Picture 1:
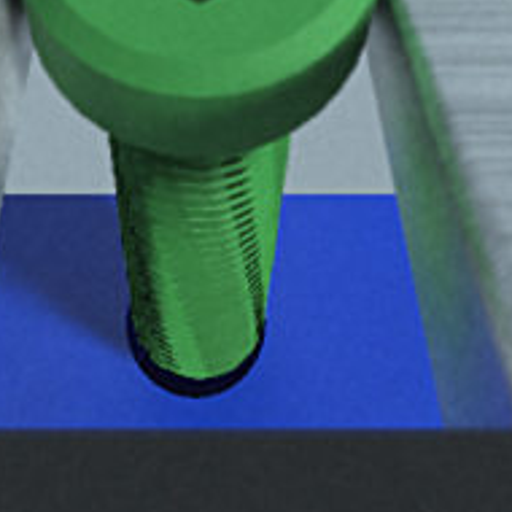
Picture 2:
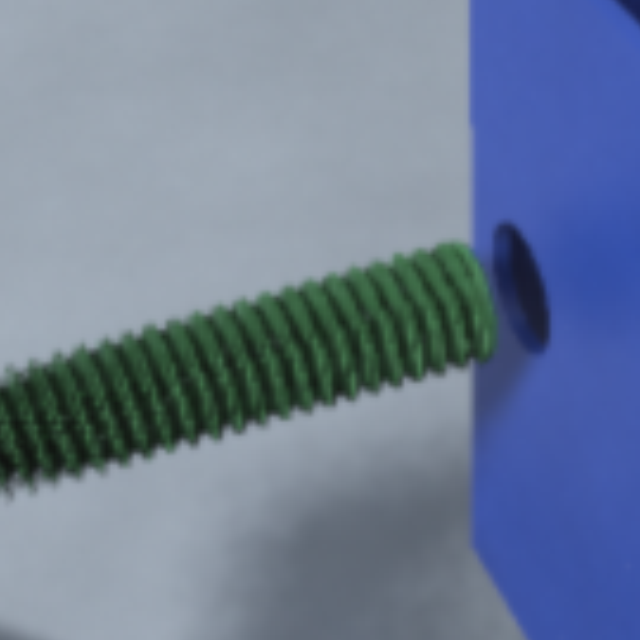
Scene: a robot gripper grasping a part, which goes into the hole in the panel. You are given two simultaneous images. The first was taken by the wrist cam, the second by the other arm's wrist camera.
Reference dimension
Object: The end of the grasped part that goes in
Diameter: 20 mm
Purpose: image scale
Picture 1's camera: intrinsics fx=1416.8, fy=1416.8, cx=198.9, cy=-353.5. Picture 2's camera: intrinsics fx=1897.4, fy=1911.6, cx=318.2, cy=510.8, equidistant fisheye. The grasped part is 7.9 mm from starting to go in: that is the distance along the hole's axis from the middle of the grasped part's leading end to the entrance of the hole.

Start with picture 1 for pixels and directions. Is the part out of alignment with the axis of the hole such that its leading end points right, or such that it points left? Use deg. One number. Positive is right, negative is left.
0
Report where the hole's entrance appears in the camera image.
x=195, y=320
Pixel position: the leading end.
x=199, y=307
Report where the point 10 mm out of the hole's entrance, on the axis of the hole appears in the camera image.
x=195, y=302
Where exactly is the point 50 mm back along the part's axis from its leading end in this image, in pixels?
x=199, y=195
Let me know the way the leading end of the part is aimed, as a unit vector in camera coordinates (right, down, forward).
[0.00, 0.63, 0.78]
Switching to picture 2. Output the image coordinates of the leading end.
x=474, y=299
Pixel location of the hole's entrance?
x=520, y=288
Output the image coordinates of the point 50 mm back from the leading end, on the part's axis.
x=162, y=388
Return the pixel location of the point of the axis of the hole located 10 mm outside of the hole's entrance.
x=461, y=305
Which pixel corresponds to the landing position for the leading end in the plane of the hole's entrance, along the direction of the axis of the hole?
x=521, y=286
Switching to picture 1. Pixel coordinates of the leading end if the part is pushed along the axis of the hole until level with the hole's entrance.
x=199, y=321
